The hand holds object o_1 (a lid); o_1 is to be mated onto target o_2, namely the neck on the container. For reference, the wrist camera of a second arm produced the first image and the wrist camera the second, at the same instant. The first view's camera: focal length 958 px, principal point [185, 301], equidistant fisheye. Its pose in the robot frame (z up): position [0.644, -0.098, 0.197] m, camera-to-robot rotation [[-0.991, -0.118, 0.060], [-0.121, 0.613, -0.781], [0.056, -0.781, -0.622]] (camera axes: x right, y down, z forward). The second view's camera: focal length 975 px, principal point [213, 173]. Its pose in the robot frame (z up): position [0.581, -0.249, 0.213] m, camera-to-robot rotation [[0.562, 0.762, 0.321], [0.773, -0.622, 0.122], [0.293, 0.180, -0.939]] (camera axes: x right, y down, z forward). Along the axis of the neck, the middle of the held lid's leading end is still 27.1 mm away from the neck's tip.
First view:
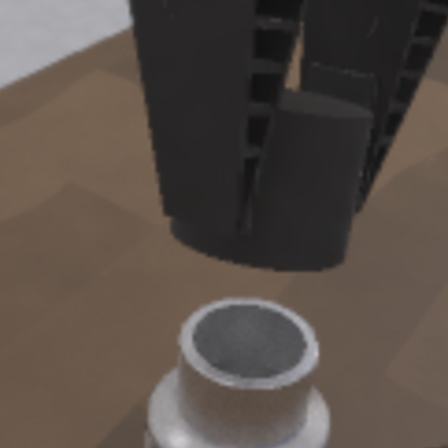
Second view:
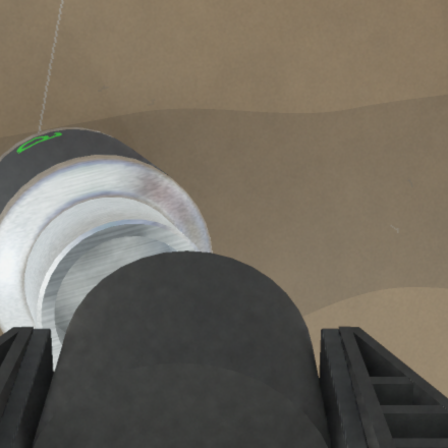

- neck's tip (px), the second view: [129, 309]
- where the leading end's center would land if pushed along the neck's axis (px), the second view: [143, 304]
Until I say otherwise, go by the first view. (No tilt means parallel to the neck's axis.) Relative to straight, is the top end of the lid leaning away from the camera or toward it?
It leans 19 degrees away from the camera.
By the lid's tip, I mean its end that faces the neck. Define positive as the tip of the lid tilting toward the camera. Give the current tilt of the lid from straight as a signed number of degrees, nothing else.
19
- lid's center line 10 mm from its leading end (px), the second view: [186, 405]
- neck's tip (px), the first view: [249, 339]
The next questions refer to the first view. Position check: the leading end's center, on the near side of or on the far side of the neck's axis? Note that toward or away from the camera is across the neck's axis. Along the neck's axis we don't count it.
near side
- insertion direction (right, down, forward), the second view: [-0.29, -0.18, 0.94]
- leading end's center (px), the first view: [257, 242]
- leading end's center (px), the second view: [187, 365]
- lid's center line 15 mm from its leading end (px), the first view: [270, 168]
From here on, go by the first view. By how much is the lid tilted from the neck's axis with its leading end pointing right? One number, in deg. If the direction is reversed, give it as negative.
-3
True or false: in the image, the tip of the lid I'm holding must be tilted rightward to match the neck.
True
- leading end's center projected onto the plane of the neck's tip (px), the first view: [244, 345]
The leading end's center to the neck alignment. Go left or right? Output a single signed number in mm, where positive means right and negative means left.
+0.9
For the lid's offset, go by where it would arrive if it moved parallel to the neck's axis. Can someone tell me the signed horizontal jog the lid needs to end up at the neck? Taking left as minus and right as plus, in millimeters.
+0.9 mm
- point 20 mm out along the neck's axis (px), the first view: [259, 265]
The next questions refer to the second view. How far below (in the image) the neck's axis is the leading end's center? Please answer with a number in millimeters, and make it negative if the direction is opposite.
-0.5
